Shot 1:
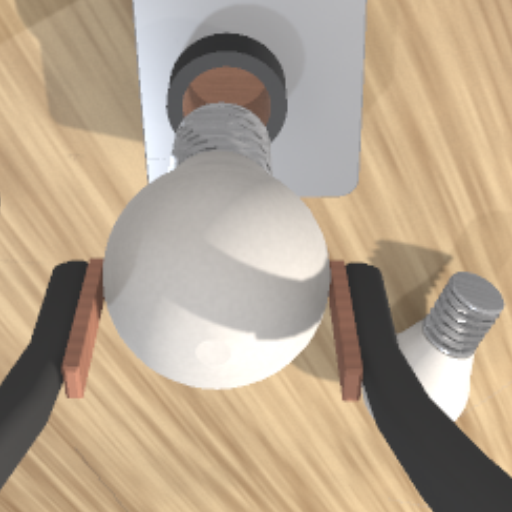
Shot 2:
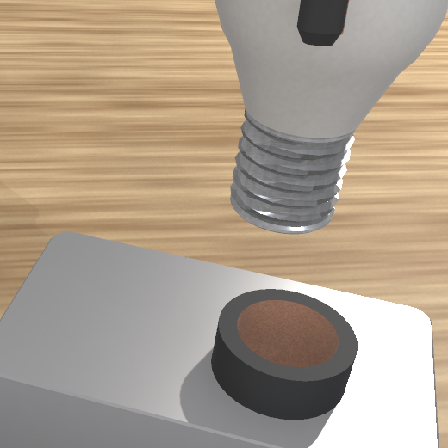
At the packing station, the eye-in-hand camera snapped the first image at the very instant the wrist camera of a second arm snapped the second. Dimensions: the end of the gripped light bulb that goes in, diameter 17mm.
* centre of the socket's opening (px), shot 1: (226, 107)
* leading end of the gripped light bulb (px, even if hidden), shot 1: (221, 143)
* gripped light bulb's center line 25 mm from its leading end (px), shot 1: (218, 227)
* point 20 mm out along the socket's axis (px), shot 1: (224, 158)
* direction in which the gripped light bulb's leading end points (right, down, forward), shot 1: [0.00, -0.48, 0.88]
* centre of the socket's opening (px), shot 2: (287, 331)
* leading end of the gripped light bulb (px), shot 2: (280, 207)
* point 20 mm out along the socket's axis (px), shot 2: (310, 239)
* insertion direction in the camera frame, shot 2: [-0.06, 0.82, 0.57]
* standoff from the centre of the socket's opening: 25.1 mm
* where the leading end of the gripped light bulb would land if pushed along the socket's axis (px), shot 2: (254, 325)
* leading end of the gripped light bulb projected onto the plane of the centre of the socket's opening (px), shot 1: (224, 80)
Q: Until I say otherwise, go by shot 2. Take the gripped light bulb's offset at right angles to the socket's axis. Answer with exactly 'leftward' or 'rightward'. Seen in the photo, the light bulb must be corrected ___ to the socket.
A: rightward
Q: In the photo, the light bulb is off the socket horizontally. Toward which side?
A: The left side
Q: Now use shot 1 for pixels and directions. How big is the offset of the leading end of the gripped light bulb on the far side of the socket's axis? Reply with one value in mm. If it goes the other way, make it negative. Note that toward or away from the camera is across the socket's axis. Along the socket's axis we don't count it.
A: -5.8
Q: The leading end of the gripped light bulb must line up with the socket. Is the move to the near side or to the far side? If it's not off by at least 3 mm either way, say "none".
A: far side
